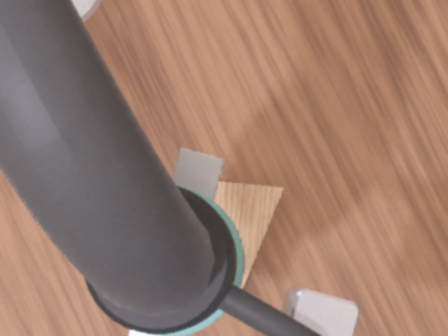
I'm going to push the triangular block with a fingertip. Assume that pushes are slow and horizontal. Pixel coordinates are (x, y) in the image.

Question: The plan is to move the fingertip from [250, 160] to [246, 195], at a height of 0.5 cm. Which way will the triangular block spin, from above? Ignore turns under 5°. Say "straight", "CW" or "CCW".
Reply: straight

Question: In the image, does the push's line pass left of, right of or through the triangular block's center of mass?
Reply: Through it
